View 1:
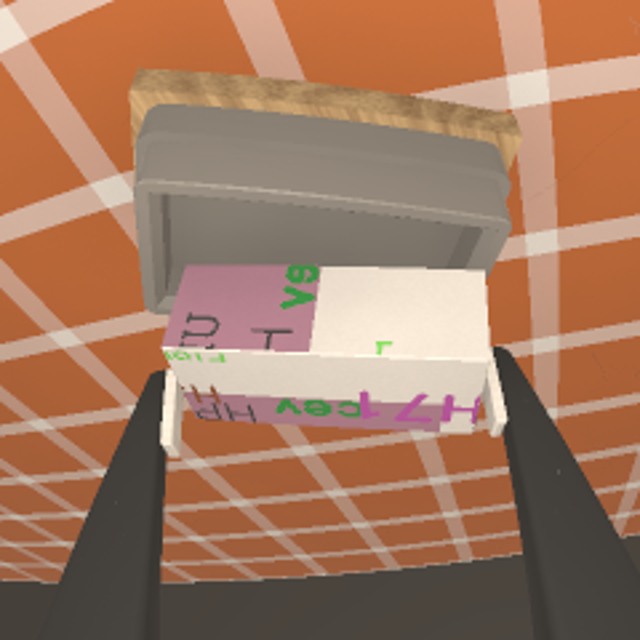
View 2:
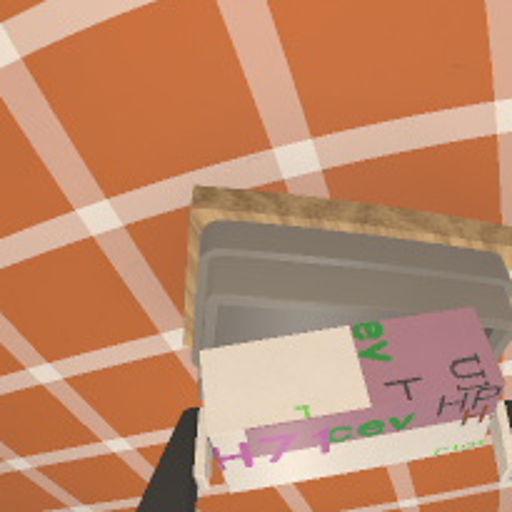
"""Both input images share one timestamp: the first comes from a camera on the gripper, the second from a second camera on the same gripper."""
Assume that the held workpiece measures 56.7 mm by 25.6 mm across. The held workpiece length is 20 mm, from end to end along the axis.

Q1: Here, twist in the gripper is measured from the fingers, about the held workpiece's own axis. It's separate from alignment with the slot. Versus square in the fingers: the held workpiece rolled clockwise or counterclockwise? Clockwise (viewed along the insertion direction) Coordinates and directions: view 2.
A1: Counterclockwise
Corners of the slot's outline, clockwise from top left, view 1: (159, 201), (485, 236), (441, 327), (164, 302)
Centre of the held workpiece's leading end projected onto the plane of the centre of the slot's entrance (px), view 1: (336, 291)
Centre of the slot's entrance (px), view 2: (353, 364)
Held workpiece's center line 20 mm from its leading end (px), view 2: (360, 442)
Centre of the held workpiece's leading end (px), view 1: (336, 308)
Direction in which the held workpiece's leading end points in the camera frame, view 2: [-0.18, -0.82, 0.54]

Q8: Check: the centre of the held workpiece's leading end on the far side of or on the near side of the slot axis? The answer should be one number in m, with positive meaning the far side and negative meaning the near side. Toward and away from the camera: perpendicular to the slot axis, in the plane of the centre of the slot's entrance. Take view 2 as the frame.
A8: -0.007

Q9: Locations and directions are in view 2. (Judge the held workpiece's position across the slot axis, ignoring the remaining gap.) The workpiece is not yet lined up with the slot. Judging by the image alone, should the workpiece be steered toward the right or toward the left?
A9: Toward the right

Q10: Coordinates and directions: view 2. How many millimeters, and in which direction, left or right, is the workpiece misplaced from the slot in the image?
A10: 3 mm, left
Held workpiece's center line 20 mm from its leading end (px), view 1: (326, 393)
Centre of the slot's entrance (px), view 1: (315, 269)
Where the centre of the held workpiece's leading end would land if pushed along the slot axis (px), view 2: (338, 347)
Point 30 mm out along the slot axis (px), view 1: (315, 402)
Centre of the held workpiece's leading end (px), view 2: (340, 363)

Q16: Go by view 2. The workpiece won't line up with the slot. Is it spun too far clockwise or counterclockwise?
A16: It's spun 14° too far counterclockwise.
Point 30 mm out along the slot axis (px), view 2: (368, 481)

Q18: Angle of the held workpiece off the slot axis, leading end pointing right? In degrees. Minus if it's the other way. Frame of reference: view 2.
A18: -6
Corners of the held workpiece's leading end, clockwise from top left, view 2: (199, 349), (472, 305), (455, 375), (220, 416)
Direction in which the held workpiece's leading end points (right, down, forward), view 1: [0.13, -0.81, 0.57]

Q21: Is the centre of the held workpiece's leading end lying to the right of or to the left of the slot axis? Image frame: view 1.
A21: Right

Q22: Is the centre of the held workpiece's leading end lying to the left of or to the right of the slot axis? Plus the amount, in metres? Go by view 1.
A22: Right, 0.004 m
